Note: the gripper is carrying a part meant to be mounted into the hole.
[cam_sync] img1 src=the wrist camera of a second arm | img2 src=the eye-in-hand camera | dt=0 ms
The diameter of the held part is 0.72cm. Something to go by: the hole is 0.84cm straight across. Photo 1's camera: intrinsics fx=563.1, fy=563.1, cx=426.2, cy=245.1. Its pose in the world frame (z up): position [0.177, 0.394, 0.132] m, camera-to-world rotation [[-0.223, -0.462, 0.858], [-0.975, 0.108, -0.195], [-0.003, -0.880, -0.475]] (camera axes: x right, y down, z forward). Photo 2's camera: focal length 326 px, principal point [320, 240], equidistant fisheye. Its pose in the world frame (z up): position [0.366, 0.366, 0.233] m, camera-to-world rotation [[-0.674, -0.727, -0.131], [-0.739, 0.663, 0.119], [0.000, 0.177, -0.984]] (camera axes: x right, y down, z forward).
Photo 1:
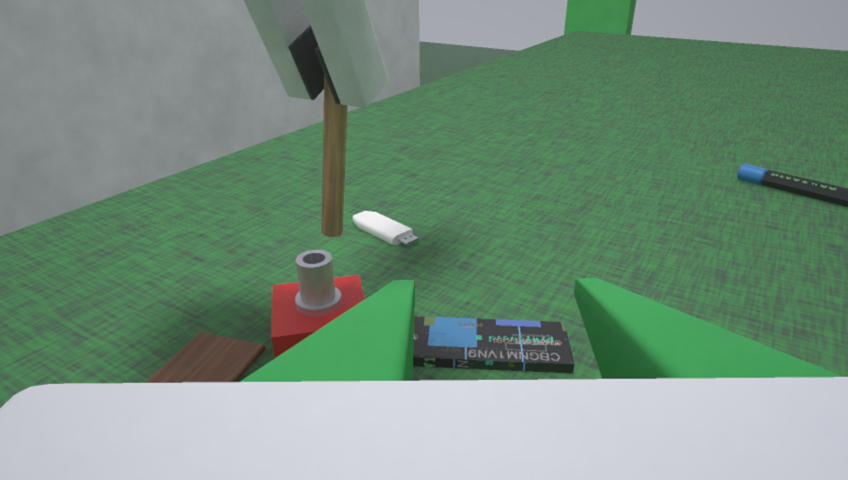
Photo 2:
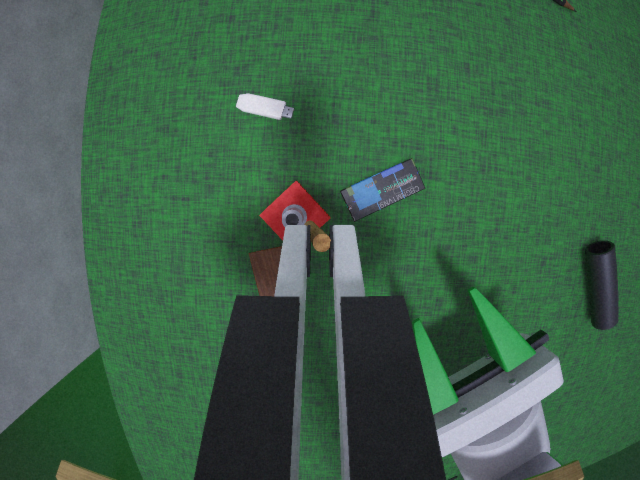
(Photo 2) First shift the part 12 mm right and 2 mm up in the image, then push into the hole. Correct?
Not yet. That move goes the wrong way. Tilt the part's back end 6° left and 2° down in the image, pivoting on its tip. Move the part 12 mm left and 2 mm up in the image. Then slide it straight in.
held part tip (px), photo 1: [332, 232]
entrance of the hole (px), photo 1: [313, 258]
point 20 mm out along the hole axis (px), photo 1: [308, 208]
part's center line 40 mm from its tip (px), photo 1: [335, 117]
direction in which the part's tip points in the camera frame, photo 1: [-0.11, 0.87, 0.49]
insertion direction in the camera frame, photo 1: [0.00, 0.88, 0.47]
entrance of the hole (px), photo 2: [292, 220]
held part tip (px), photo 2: [309, 226]
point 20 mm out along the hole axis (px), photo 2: [289, 224]
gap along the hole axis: 15 mm
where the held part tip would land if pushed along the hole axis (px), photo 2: [310, 223]
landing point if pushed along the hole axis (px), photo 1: [335, 268]

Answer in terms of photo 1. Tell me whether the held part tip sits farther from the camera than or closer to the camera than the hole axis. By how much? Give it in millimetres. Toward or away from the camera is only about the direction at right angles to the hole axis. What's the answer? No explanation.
closer, 9 mm

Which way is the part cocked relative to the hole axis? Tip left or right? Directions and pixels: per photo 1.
left

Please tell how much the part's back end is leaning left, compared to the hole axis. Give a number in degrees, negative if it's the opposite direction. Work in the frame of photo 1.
-6
